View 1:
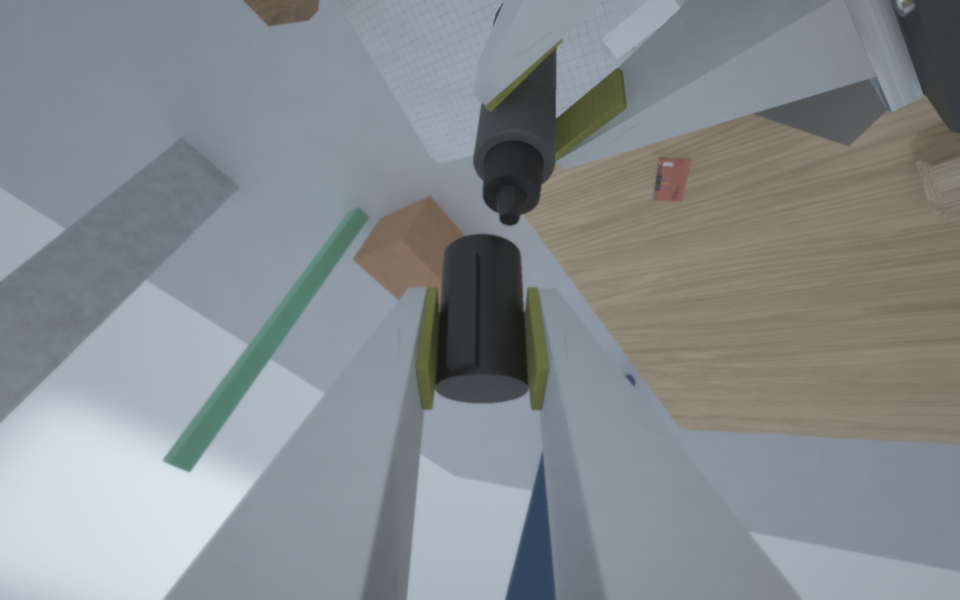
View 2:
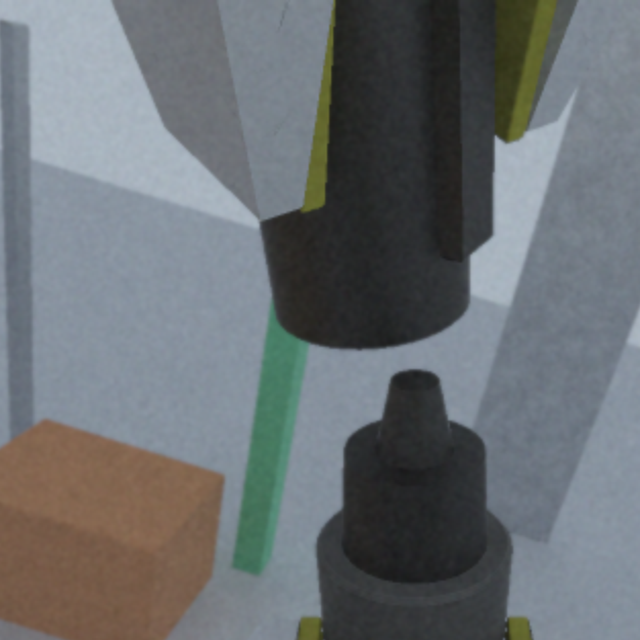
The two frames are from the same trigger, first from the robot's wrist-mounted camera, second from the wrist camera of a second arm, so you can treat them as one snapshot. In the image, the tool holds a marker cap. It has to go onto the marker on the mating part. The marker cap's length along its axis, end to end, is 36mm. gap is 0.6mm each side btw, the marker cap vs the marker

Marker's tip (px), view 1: [509, 219]
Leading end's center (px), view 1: [482, 257]
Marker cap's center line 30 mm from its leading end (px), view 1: [481, 365]
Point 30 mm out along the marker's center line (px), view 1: [499, 336]
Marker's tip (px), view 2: [415, 379]
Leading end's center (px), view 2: [372, 304]
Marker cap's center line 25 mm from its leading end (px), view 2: [346, 17]
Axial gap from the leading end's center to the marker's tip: 1.4 mm
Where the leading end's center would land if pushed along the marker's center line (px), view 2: [373, 318]
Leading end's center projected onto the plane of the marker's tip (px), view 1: [482, 253]

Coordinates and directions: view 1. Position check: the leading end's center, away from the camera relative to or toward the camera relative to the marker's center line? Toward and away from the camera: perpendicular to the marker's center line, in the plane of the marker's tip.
Away

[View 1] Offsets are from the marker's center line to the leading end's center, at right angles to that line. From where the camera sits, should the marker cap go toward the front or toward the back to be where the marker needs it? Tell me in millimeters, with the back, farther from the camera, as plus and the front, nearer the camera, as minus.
-14.6 mm

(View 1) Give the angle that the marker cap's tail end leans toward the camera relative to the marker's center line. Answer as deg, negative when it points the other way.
1

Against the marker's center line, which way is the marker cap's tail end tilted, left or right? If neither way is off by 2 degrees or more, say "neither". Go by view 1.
Right
